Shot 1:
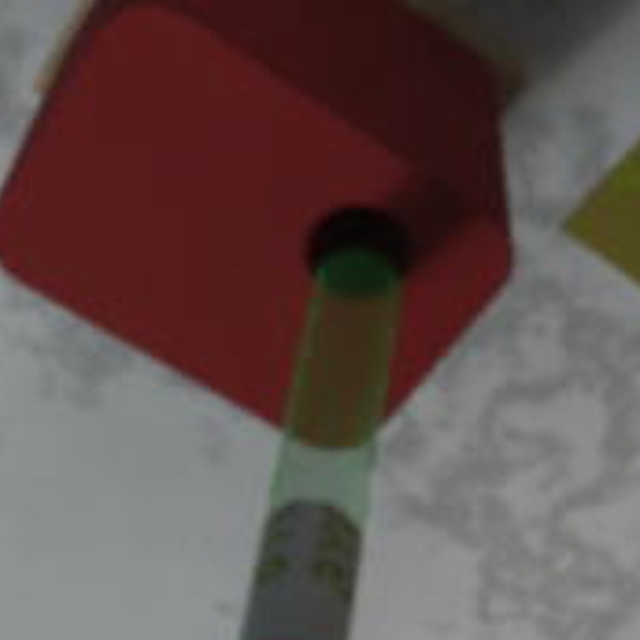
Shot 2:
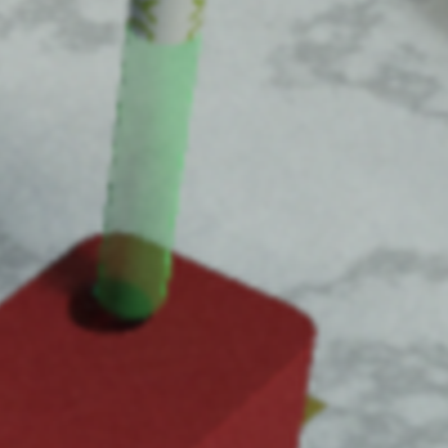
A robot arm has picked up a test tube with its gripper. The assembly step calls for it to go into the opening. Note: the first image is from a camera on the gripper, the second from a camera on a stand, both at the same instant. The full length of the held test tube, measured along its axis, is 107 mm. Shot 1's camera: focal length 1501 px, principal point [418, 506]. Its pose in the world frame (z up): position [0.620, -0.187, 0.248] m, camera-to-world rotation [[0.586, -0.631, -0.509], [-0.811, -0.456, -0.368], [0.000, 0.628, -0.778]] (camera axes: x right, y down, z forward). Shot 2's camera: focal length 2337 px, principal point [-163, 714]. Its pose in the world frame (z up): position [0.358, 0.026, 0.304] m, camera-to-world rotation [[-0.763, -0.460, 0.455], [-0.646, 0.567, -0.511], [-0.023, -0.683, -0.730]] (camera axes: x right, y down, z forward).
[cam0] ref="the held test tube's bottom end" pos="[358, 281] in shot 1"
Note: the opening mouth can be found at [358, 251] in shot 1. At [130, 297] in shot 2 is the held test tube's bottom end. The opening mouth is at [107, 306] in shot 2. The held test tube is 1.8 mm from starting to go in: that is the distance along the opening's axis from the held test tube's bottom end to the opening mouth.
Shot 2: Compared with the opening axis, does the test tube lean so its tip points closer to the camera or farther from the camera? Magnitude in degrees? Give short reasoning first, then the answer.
If it were straight, the test tube would be seen about 53° from end-on
It's seen about 50° from end-on
Its back end leans 53 - 50 = 3° closer to the camera, so its tip points farther from the camera
=> farther, 3°

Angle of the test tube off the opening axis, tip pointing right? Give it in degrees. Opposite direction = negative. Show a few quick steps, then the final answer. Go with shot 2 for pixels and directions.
Tip at [130, 297]
50 mm back along its center line: [162, 39]
If it were straight, that would be at [152, 27]
The difference has a component of 10.7 px right
At about 6.72 px/mm, that's 10.7 / 6.72 = 1.6 mm
Its back end leans asin(1.6 / 50) = 2° that way, so its tip points left
=> -2
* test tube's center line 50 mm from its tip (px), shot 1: [315, 520]
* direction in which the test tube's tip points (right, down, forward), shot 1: [0.07, -0.65, 0.76]
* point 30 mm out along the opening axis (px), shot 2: [119, 151]
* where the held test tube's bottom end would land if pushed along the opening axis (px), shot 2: [129, 306]
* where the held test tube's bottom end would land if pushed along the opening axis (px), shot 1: [359, 274]
